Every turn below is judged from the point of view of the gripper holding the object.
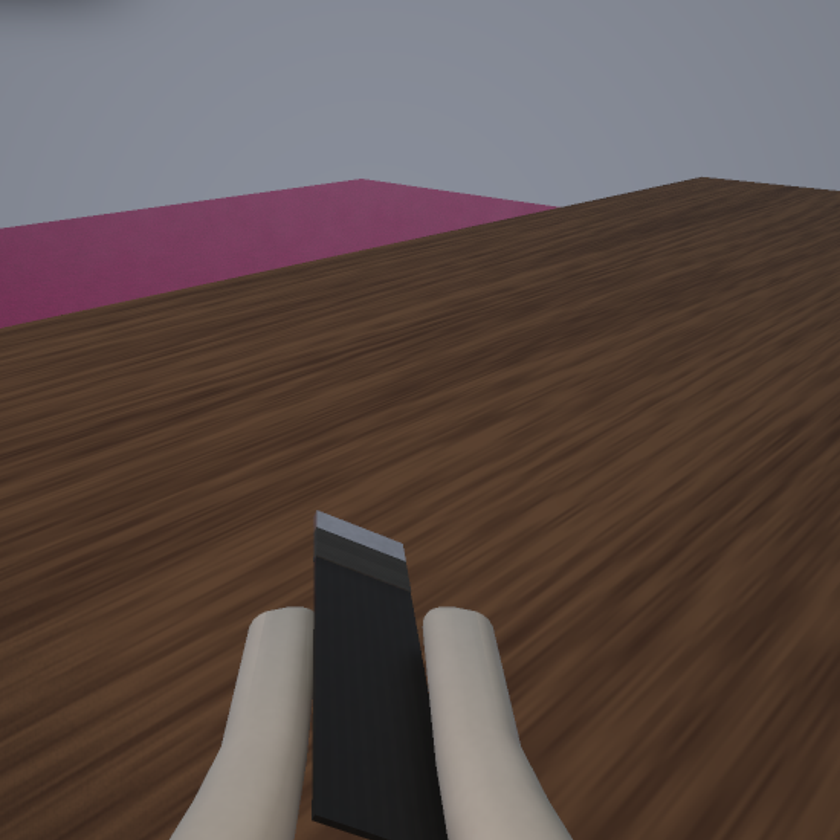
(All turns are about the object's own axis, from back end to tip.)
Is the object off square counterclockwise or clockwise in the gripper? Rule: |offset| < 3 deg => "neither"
clockwise
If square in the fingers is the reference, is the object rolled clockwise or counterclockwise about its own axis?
clockwise
